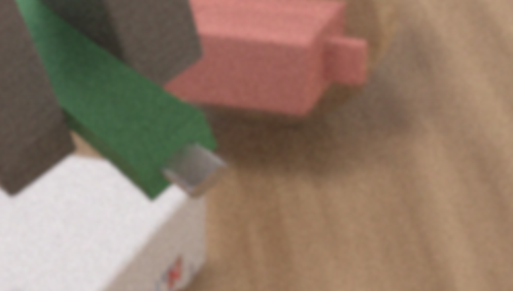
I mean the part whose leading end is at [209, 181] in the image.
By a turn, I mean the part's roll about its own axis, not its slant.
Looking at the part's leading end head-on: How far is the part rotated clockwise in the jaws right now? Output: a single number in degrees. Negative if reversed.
-5
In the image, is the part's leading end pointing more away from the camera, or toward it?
Toward
